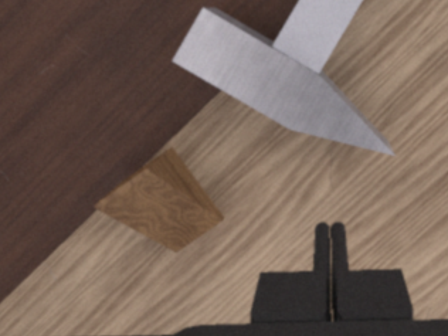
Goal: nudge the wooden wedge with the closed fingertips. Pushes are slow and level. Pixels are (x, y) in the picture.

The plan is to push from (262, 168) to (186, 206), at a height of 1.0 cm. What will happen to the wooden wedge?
It slides, and turns clockwise by about 25° (seen from above).

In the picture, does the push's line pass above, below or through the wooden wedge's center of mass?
Below it

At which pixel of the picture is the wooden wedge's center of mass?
(160, 197)

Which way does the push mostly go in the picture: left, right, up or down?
left
